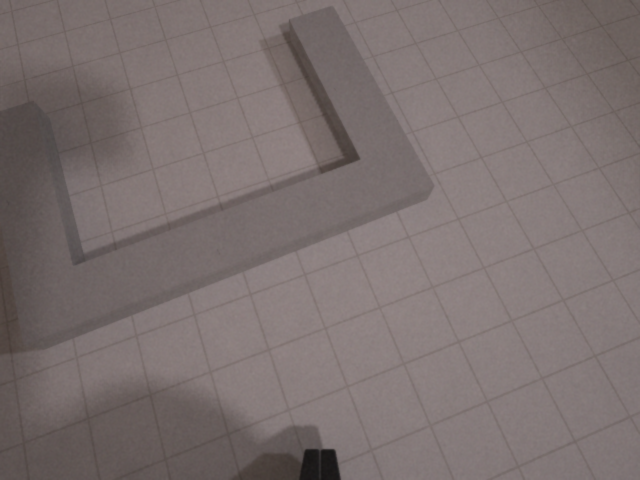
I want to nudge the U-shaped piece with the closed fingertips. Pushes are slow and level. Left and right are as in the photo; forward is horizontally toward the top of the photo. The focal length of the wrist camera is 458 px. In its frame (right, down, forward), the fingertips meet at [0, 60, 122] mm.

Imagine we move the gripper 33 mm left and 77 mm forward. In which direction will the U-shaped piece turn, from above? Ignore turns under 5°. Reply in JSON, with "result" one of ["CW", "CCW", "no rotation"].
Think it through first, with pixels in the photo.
The push goes from [320, 466] to [219, 203].
In the photo, it goes mostly up.
The center of mass is at [215, 187].
The push's line passes through the center of mass.
Pushing up, through the center of mass, slides it with almost no turn.
Answer: {"result": "no rotation"}

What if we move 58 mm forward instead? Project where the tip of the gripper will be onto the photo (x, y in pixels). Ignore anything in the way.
[320, 260]

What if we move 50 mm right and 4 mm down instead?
[503, 465]
